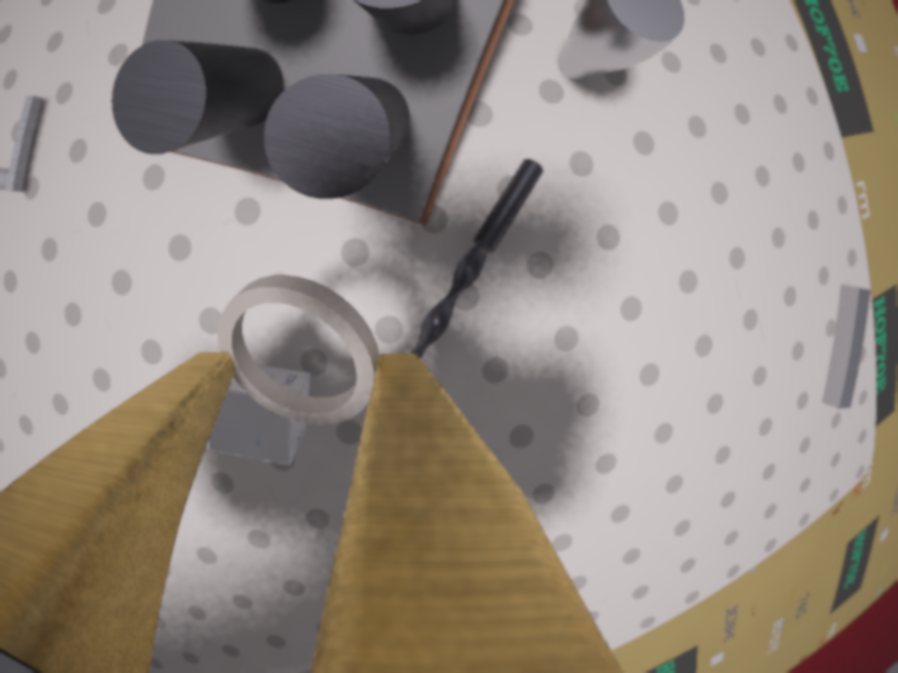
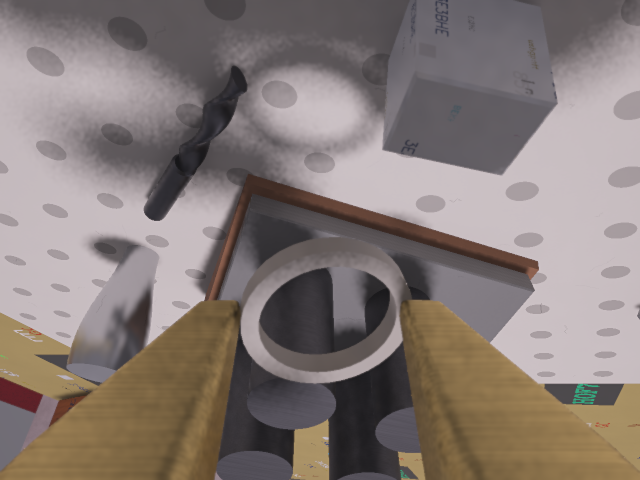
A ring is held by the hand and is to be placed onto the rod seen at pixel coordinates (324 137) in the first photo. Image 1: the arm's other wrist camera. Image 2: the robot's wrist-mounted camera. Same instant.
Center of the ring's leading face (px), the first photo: [301, 347]
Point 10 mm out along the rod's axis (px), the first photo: [307, 146]
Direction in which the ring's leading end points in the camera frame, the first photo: [0.15, -0.57, 0.81]
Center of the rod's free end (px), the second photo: [291, 404]
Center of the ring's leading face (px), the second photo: [324, 306]
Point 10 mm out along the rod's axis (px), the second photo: [289, 443]
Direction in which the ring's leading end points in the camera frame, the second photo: [-0.15, -0.55, 0.83]
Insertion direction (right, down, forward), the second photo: [0.00, -0.62, 0.78]
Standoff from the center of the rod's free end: 4.0 mm
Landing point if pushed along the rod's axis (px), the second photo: [324, 291]
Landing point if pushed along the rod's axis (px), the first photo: [306, 336]
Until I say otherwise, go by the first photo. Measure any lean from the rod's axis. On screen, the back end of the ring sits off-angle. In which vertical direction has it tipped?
Down
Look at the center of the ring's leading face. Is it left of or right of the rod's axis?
Left
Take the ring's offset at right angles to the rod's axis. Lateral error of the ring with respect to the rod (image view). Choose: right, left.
Left
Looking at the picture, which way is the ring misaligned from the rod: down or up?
Down
